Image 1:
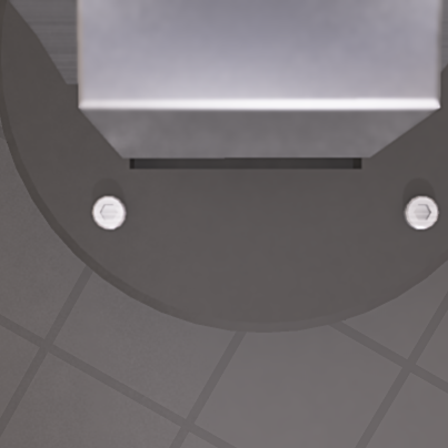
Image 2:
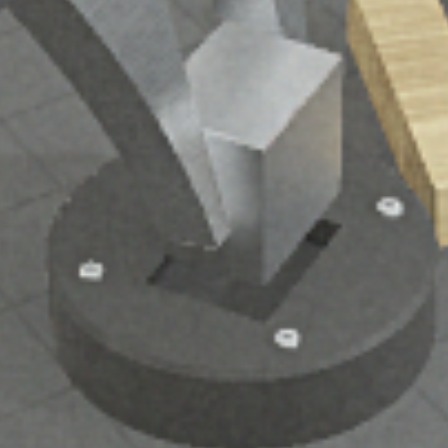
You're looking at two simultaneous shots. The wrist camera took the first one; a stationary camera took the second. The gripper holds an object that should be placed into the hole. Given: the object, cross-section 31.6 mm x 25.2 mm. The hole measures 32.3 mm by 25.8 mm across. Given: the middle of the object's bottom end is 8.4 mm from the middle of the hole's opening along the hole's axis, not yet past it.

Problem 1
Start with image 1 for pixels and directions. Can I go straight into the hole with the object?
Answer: Yes. It's lined up and straight, so guide it straight in.
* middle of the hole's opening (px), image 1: (245, 74)
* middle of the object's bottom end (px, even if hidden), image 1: (246, 58)
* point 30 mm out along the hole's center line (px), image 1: (256, 1)
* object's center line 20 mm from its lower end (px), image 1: (252, 8)
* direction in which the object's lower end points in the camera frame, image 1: [0.01, -0.08, 1.00]
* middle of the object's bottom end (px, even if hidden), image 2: (243, 220)
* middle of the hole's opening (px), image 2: (244, 253)
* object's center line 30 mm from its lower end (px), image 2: (243, 98)
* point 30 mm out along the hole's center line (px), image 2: (243, 132)
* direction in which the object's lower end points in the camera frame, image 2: [0.02, 0.79, 0.62]
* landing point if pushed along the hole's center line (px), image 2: (243, 254)
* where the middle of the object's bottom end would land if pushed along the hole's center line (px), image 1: (243, 74)

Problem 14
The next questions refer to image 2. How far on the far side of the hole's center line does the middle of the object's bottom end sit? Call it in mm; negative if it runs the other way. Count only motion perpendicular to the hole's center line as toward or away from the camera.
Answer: -0.2
